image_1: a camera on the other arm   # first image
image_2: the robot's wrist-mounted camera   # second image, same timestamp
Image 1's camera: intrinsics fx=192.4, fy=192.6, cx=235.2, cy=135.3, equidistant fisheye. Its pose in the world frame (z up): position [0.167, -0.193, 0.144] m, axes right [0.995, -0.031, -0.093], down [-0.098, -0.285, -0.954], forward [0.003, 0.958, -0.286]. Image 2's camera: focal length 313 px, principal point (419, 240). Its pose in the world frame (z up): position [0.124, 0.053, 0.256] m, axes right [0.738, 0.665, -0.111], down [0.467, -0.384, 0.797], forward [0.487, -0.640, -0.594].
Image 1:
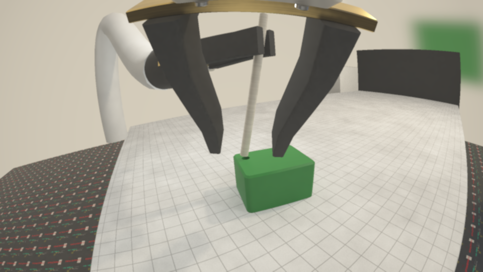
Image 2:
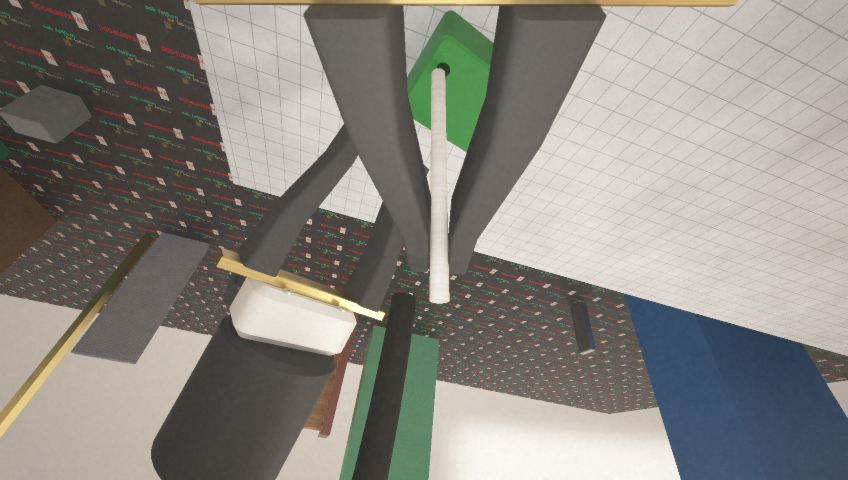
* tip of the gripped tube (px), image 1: (244, 154)
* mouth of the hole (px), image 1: (245, 158)
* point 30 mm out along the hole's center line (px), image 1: (243, 128)
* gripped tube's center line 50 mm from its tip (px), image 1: (251, 104)
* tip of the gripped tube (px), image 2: (438, 74)
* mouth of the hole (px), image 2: (443, 69)
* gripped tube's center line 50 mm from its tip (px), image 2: (438, 142)
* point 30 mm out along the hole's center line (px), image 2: (439, 97)
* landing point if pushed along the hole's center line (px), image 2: (438, 70)
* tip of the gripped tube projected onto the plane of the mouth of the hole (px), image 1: (244, 159)

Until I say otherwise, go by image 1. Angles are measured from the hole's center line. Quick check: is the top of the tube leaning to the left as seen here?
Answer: No.

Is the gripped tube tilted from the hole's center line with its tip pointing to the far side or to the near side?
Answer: far side

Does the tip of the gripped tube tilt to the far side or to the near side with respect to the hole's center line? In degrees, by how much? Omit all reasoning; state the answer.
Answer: far side, 5 degrees

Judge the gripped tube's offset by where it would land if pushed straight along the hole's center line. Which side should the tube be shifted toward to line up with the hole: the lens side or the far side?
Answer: the far side

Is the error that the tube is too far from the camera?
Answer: No

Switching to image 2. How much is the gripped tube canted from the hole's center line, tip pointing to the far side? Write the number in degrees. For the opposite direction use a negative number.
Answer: -12
